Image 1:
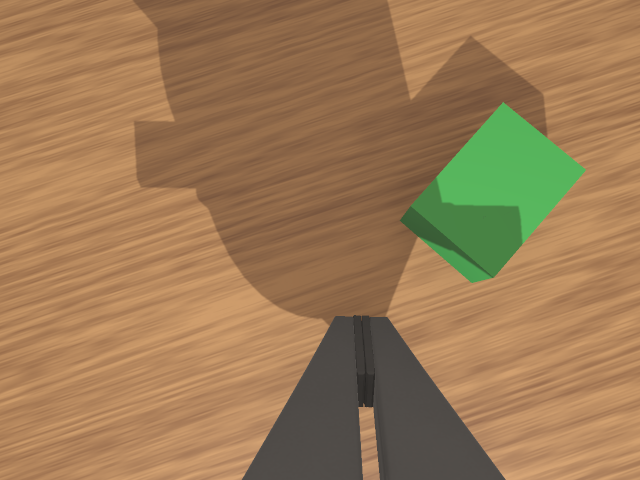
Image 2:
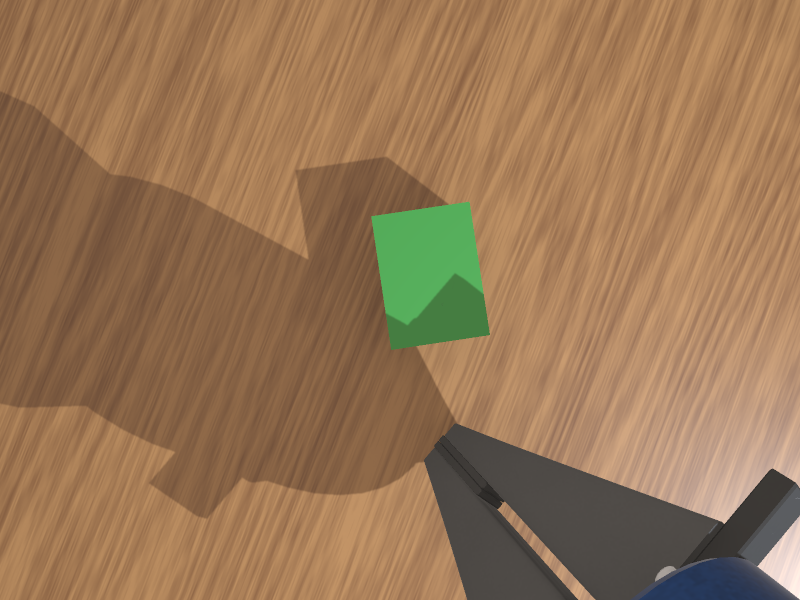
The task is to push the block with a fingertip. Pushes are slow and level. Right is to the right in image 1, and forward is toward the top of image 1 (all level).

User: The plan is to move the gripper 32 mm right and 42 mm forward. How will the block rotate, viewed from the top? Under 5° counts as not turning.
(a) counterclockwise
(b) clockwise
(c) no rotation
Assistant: b

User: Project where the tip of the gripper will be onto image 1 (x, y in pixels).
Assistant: [464, 191]

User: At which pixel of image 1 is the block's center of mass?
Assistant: [486, 196]

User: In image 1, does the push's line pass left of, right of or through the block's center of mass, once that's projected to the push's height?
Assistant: Left of it

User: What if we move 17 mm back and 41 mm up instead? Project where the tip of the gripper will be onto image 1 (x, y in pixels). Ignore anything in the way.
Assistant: [370, 412]
